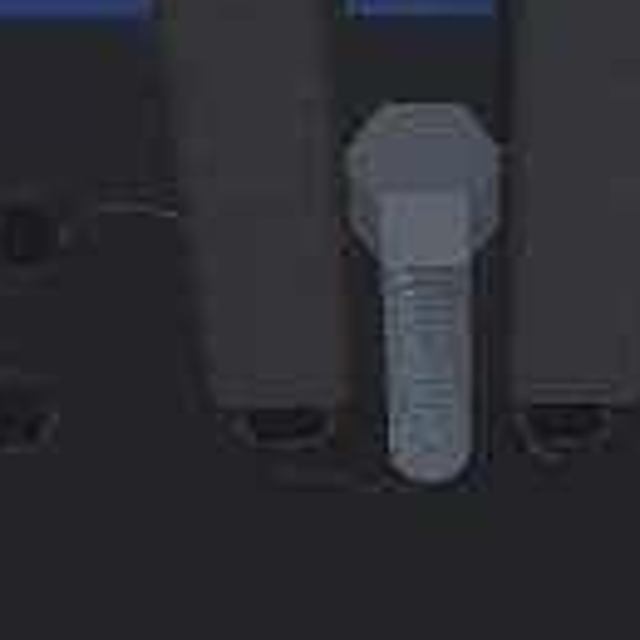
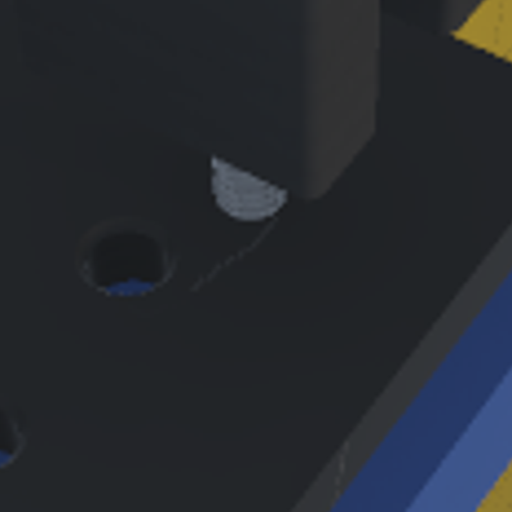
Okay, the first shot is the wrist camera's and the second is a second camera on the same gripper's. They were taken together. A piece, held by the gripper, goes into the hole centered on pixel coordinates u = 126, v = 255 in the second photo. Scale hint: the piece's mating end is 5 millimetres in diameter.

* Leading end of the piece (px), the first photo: [429, 453]
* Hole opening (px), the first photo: [285, 406]
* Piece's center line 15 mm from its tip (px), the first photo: [425, 234]
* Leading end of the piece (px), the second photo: [250, 194]
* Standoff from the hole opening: 0.2 mm
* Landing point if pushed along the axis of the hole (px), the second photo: [250, 196]
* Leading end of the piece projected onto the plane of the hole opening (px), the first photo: [429, 455]

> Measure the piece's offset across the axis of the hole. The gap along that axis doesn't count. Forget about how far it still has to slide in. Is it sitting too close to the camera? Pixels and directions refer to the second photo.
No

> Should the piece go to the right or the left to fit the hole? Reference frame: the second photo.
It should go to the left.

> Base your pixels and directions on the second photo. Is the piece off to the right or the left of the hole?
It's off to the right.
